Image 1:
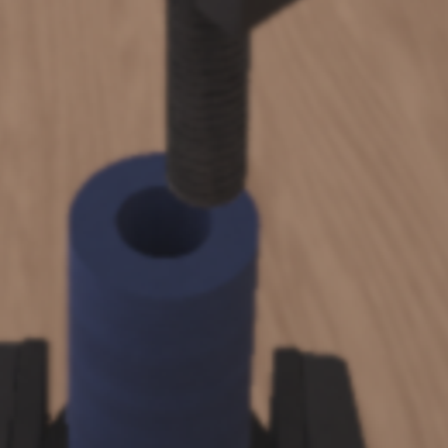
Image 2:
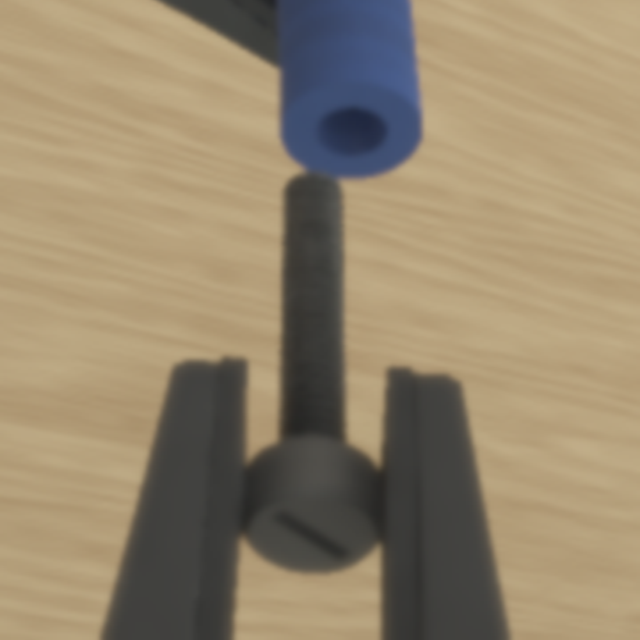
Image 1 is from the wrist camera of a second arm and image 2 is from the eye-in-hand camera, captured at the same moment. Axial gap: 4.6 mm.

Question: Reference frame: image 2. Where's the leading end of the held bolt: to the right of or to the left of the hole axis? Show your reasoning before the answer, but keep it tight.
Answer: Tip at [313, 190], hole at [351, 132]
Gap along the axis ≈ 4.6 mm
Pushed straight in, it lands at [311, 134]
Its miss has a component of 40.1 px to the left
Scale that way ≈ 14.98 px/mm
Offset = 40.1 / 14.98 = 2.7 mm
Answer: left
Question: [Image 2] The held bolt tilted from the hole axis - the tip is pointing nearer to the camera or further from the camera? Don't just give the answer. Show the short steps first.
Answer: If it were straight, the held bolt would be seen about 51° from end-on
It's seen about 48° from end-on
Its rear end leans 51 - 48 = 3° nearer to the camera, so its tip points further from the camera
Answer: further
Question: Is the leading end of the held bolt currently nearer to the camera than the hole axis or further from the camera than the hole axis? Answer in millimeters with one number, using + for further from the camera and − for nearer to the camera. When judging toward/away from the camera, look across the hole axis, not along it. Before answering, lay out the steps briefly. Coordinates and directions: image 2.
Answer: Image 2: tip at [313, 190], hole at [351, 132]
Image 1: tip at [206, 177], hole at [163, 221]
Let g be the gap along the axis, d the offset away from image 2's camera, and s the offset to the right in image 2
s ≈ -2.7 mm
In image 2 it looks 3.5 mm out along the axis: 0.76 g + 0.65 d + 0.01 s = 3.5
In image 1 it looks 2.0 mm across the axis (right is positive): 0.69 d - 0.72 s = 2.0
Solving: g = 4.6 mm, d = 0.1 mm
Answer: 0.1
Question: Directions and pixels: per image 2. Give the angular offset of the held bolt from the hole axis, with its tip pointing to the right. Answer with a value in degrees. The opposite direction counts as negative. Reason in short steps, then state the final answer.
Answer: Tip at [313, 190]
20 mm back along its center line: [312, 479]
If it were straight, that would be at [322, 491]
The difference has a component of 9.7 px to the left
At about 18.22 px/mm, that's 9.7 / 18.22 = 0.5 mm
Its rear end leans asin(0.5 / 20) = 1° that way, so its tip points to the right
Answer: 1
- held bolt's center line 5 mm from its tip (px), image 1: [207, 99]
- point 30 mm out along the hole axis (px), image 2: [377, 590]
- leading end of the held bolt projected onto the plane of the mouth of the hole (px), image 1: [204, 250]
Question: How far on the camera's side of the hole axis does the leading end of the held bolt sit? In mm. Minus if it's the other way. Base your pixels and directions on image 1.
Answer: 1.8
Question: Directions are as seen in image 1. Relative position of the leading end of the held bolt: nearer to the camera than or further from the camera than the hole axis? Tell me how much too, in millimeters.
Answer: nearer, 1.8 mm
